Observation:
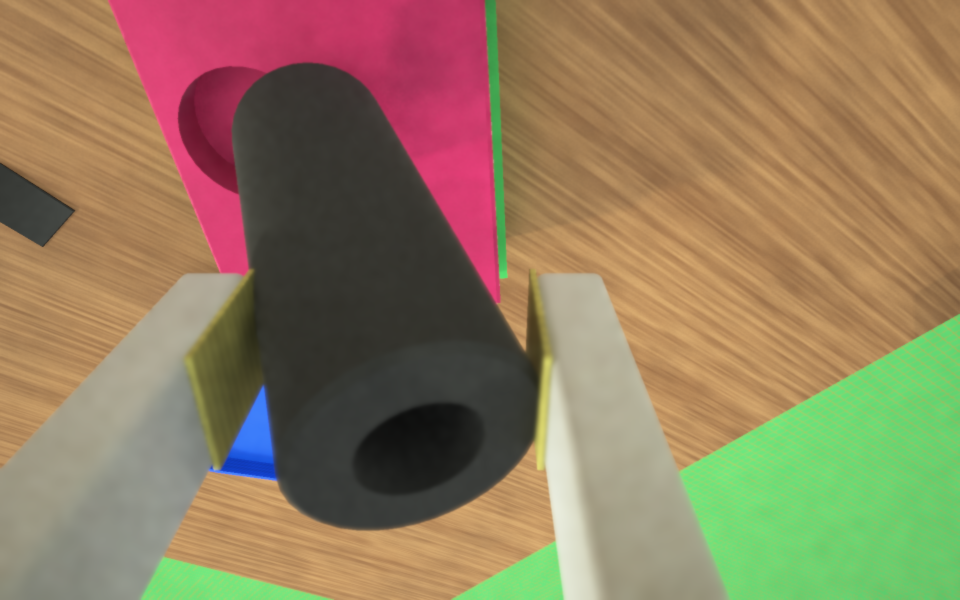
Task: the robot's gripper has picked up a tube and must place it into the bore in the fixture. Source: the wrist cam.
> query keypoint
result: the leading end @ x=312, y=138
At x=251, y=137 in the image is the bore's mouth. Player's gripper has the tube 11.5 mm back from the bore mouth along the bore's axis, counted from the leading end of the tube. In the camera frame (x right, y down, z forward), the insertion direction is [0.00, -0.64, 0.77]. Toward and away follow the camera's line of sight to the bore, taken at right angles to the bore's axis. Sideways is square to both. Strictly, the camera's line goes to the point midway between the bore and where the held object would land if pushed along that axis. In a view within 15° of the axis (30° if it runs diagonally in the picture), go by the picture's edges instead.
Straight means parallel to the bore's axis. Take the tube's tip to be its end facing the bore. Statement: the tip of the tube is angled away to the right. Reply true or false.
false
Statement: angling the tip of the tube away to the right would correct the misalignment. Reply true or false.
true
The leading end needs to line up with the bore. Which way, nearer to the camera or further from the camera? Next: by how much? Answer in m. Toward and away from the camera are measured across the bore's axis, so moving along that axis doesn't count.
Further, 0.0160 m
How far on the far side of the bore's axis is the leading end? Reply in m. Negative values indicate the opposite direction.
-0.0160
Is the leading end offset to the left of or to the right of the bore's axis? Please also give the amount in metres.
Right, 0.0135 m
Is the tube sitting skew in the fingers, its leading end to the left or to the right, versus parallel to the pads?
Left
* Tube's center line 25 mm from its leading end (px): x=327, y=183
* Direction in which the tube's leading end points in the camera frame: [-0.34, -0.61, 0.71]
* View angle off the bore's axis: 30.9 deg
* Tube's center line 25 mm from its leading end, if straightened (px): x=290, y=185
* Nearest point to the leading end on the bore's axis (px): x=239, y=156
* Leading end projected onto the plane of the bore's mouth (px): x=320, y=121
